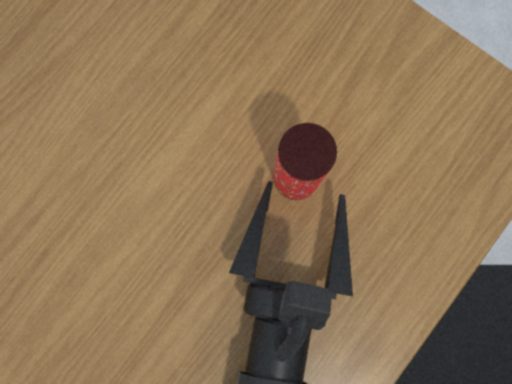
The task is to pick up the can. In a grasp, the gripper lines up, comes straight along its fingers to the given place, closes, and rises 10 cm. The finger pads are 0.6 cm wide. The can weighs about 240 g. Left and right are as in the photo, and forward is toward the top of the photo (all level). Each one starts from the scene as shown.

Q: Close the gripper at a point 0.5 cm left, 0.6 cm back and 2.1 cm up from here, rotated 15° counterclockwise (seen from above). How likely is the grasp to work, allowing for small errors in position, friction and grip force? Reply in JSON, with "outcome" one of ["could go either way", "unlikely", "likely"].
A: {"outcome": "unlikely"}

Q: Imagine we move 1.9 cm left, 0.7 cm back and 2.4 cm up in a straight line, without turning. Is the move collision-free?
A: Yes

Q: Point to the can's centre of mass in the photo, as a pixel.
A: (301, 166)
